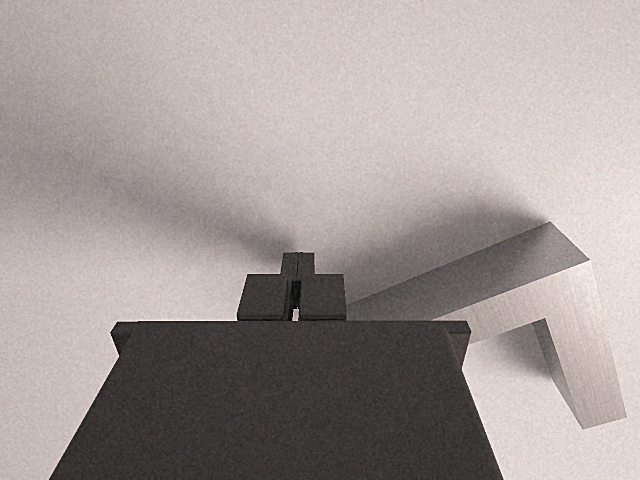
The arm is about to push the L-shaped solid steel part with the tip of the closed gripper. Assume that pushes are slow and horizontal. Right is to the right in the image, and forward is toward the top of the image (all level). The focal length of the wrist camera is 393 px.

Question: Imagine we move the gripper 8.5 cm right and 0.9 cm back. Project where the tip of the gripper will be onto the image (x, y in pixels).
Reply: [490, 282]

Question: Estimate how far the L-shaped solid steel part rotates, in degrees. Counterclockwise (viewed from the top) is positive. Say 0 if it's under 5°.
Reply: 0
